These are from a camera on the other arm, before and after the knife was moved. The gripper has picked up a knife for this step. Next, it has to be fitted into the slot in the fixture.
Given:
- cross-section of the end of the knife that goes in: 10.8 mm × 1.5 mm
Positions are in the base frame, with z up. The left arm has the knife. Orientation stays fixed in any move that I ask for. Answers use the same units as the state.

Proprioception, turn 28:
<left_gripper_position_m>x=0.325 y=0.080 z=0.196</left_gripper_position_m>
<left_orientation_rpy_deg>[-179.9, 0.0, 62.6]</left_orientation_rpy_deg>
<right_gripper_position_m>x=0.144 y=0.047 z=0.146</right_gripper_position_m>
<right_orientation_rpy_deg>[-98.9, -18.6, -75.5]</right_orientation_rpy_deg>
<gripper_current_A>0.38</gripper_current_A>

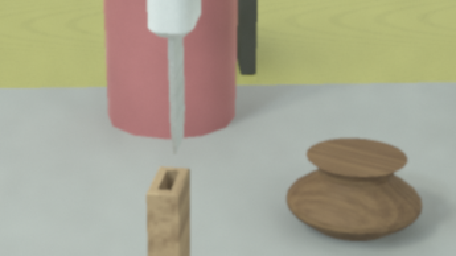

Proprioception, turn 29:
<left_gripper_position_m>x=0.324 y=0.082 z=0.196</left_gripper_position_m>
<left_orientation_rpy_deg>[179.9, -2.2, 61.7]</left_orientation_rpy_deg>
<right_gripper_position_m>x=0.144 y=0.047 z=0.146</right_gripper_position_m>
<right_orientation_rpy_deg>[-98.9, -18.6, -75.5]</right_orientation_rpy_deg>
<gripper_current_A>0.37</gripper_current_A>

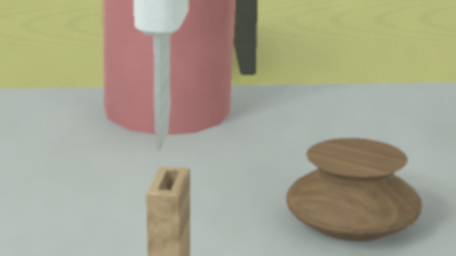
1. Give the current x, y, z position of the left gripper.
x=0.324 y=0.082 z=0.196
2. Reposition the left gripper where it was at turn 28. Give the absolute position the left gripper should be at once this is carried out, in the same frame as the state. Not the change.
x=0.325 y=0.080 z=0.196
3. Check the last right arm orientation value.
[-98.9, -18.6, -75.5]
